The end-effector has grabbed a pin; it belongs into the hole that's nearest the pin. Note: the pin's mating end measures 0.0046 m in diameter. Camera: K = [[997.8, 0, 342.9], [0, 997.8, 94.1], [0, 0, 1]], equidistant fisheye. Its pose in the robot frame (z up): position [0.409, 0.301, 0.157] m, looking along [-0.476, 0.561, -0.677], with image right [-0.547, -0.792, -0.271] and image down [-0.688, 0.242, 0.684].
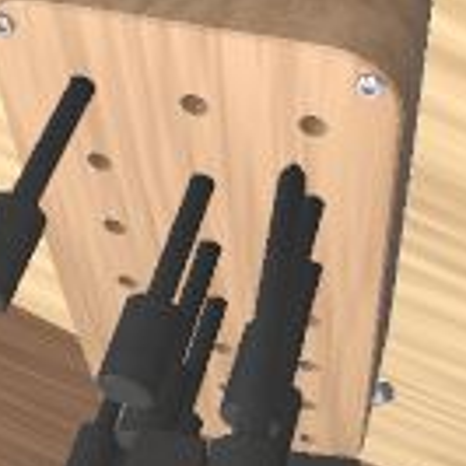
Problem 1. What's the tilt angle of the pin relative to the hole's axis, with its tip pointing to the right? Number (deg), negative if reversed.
-5.4
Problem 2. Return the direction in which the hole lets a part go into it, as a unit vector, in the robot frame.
[0.04, 0.06, -1.00]
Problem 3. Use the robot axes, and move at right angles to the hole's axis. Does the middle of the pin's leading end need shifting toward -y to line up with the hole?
Yes
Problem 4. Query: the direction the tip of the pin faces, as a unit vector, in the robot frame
[0.03, 0.22, -0.98]
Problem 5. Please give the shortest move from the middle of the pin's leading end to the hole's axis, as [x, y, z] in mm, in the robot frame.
[1.7, -3.2, -0.1]
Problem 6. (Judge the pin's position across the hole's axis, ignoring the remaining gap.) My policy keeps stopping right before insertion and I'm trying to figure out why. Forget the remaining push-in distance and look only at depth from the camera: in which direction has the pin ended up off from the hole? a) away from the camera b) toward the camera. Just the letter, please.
a
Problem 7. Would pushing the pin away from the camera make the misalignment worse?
Yes
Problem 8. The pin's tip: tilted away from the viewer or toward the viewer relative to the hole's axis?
Away
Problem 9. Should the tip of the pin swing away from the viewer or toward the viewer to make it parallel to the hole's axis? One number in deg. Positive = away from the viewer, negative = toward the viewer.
-7.4
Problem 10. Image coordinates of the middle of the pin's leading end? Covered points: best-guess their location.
(294, 166)
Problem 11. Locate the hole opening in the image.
(313, 126)
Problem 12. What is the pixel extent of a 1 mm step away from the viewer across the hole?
4.2
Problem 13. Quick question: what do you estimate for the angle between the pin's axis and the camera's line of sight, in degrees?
44.2
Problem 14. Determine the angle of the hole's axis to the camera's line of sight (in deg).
48.8
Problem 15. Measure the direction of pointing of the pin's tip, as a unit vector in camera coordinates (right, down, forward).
[0.08, -0.63, 0.77]
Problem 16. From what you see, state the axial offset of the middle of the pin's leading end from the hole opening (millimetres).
6.0
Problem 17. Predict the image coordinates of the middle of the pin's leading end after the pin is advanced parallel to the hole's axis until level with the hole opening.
(303, 138)
